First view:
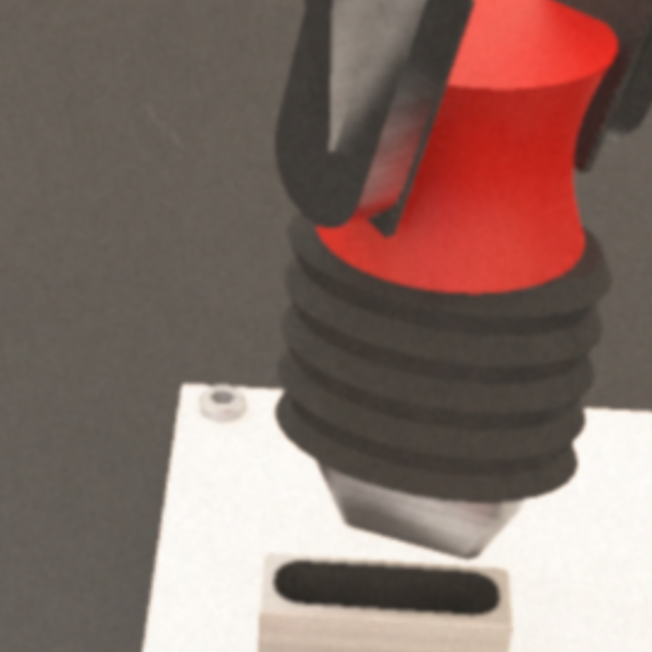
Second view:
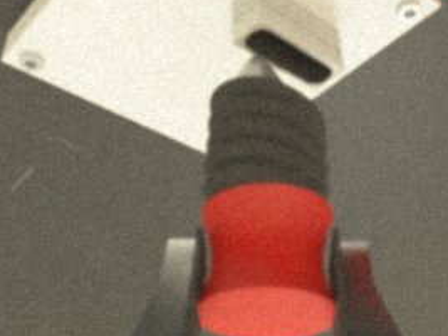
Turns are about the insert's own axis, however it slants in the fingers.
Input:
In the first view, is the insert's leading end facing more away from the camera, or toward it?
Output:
away

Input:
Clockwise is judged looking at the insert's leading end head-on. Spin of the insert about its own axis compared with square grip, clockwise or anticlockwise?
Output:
clockwise
